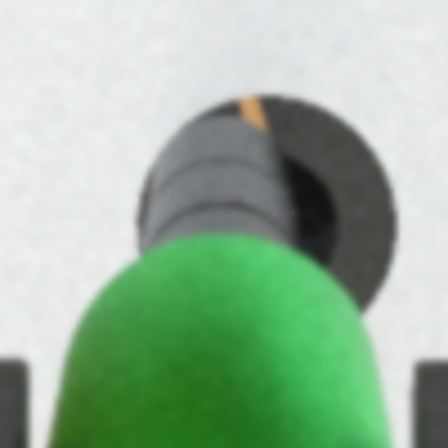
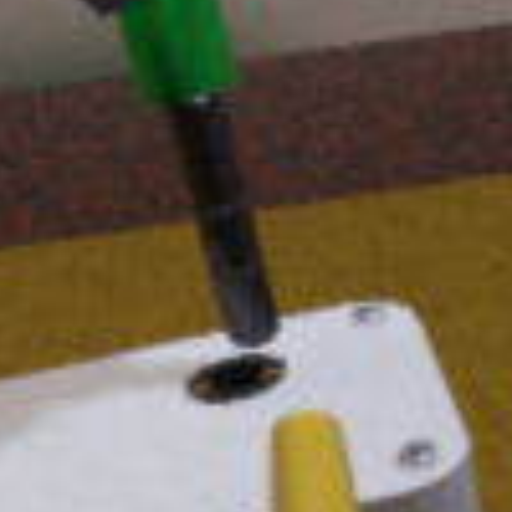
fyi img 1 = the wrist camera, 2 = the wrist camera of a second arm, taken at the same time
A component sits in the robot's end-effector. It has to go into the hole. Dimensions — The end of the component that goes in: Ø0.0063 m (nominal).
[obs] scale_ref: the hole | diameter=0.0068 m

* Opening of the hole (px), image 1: (267, 226)
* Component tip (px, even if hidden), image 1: (221, 181)
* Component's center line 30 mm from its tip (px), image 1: (220, 395)
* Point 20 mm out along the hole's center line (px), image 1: (291, 338)
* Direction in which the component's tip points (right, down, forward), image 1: [0.00, -0.01, 1.00]
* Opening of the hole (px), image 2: (236, 378)
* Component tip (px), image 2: (256, 340)
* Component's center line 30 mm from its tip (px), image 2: (189, 89)
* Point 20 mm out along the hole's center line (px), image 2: (197, 218)
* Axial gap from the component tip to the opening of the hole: 4 mm
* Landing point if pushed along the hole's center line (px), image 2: (263, 367)
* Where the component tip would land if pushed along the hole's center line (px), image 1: (219, 166)
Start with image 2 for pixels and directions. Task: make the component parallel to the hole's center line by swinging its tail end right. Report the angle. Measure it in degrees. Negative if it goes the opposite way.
2
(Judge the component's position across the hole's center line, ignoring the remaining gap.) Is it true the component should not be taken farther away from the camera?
Yes
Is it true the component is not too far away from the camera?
No
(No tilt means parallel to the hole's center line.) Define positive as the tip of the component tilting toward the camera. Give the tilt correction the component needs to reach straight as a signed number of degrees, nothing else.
-2
